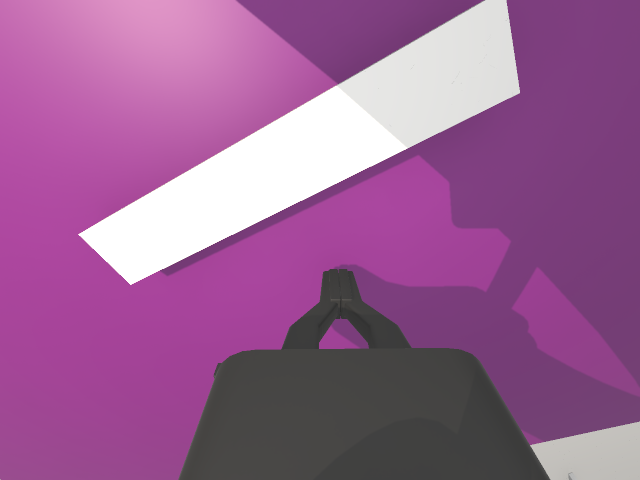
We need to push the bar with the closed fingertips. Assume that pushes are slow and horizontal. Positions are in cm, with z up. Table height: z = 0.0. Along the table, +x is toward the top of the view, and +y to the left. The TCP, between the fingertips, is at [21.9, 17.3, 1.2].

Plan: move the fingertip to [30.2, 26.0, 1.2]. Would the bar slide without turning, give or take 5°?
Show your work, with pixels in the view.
The push goes from [337, 278] to [139, 118].
In the view, it goes mostly left.
The center of mass is at [276, 166].
The push's line passes below the center of mass.
Pushing left, below the center of mass, turns it clockwise.
Answer: No.

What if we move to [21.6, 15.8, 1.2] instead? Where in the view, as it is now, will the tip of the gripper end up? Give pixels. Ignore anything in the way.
[363, 282]

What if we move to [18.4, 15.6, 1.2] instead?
[364, 323]

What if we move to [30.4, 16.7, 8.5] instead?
[406, 139]

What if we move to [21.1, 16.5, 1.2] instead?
[351, 289]

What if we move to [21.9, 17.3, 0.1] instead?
[336, 267]

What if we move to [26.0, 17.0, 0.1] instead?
[344, 202]
